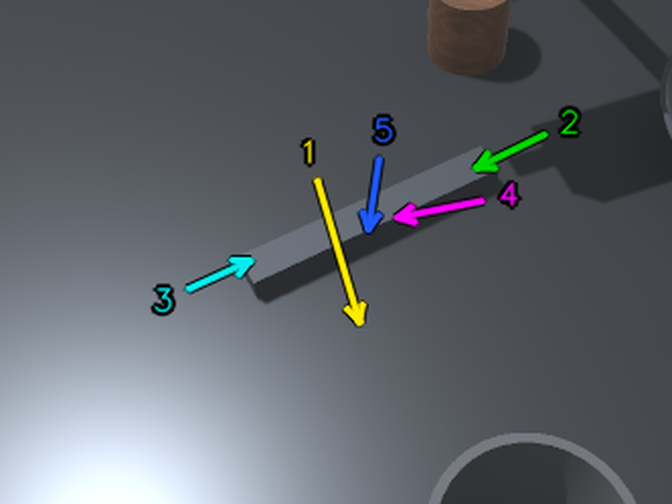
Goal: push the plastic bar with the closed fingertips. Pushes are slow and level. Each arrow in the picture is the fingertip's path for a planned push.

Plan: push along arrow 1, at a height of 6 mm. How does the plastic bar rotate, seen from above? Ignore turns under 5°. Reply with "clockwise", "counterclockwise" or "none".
counterclockwise
